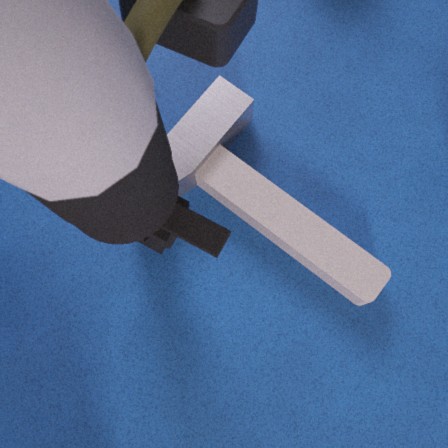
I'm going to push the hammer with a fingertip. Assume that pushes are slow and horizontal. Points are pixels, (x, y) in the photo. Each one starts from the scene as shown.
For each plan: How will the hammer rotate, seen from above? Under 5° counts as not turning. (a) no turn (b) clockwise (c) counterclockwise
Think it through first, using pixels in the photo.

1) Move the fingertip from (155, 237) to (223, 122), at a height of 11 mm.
Center of mass: (201, 152)
Looking along the push, its line passes 2 mm right of the center of mass.
The fingertip meets that side 64° from head-on, so it slides along it, and the force ends up right of the center of mass.
That turns it counterclockwise.
Answer: c

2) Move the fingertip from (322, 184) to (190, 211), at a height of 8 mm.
Center of mass: (201, 152)
Looking along the push, its line passes 40 mm left of the center of mass.
Pushing on the left turns it clockwise.
Answer: b

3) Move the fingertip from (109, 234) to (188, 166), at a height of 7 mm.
Center of mass: (201, 152)
Looking along the push, its line passes 1 mm left of the center of mass.
The fingertip meets that side 64° from head-on, so it slides along it, and the force ends up right of the center of mass.
That turns it counterclockwise.
Answer: c

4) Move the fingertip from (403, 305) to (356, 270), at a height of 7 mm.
Center of mass: (201, 152)
The line of the push goes through the center of mass.
That leaves almost no lever to turn it.
Answer: a
